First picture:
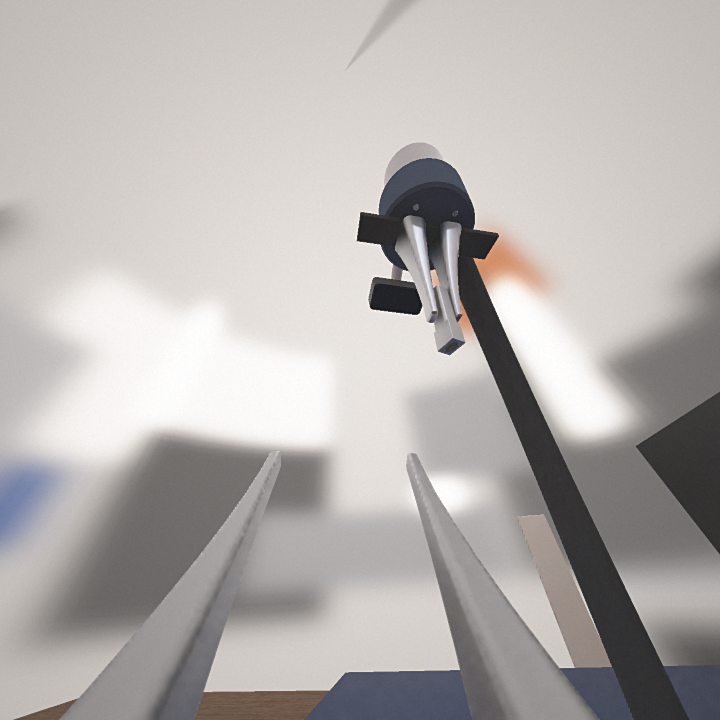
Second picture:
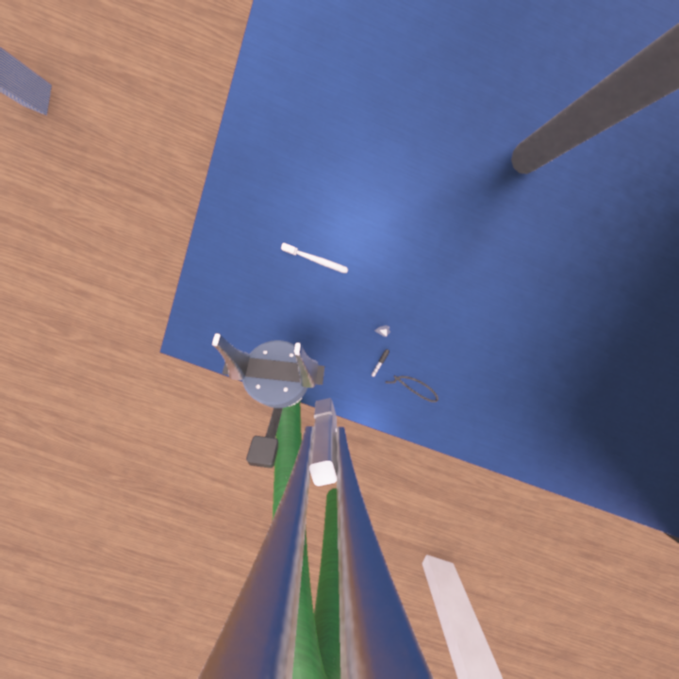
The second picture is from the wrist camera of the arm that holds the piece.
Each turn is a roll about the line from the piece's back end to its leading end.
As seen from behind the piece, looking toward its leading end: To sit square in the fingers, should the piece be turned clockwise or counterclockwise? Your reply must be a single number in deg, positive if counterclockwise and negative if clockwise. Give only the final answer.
-16
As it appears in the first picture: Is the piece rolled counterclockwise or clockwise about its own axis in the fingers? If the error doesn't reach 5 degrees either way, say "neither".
clockwise
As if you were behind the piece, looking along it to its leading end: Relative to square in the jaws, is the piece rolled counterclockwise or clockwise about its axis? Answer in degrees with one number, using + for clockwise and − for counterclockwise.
-16
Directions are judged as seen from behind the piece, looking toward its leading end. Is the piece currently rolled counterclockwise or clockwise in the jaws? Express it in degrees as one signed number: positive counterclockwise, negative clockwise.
16
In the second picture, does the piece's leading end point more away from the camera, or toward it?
away
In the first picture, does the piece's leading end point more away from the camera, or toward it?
toward
